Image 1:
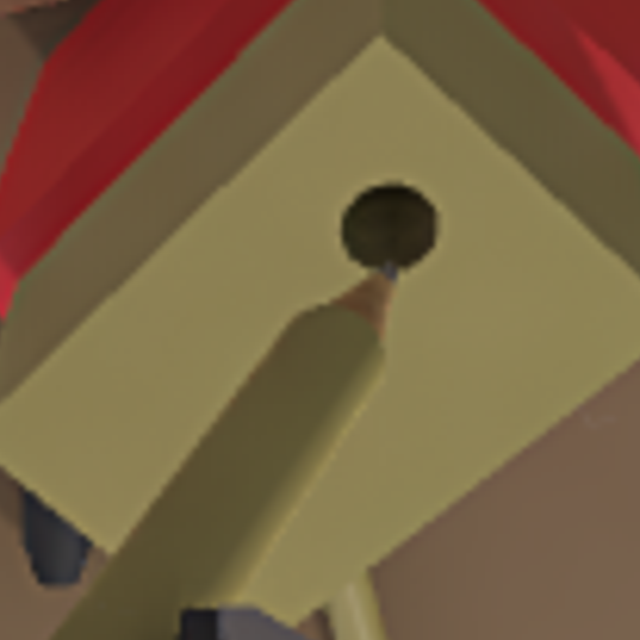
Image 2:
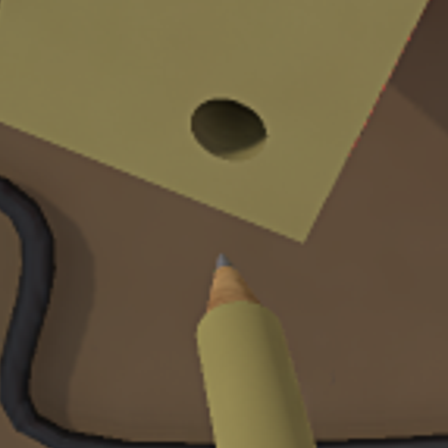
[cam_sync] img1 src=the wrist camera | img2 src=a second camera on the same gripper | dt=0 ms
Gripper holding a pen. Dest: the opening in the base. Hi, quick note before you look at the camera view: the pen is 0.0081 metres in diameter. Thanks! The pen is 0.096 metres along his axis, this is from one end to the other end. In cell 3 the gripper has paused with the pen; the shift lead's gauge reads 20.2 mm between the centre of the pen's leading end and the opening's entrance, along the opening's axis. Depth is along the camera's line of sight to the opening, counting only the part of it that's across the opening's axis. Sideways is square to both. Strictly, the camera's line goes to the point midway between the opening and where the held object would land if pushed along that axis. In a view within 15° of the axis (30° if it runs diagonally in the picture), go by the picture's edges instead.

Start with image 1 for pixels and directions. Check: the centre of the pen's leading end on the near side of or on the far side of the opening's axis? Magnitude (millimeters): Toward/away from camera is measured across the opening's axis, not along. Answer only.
near side, 6 mm
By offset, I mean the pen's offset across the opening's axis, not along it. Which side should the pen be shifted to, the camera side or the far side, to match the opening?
The far side, 6 mm.
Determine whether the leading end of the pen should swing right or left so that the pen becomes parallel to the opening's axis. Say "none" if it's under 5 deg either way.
left
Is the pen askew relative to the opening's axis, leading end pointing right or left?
right
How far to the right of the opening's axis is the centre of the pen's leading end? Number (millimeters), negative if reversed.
0
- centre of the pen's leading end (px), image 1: (393, 266)
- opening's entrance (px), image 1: (389, 228)
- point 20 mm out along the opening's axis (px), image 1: (388, 330)
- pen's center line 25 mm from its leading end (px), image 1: (295, 406)
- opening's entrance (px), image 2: (229, 130)
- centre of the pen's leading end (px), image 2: (222, 257)
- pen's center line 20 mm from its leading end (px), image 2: (244, 352)
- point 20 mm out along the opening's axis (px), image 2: (198, 214)
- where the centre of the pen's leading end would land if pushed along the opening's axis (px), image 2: (249, 170)
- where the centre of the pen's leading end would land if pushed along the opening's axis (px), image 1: (394, 167)
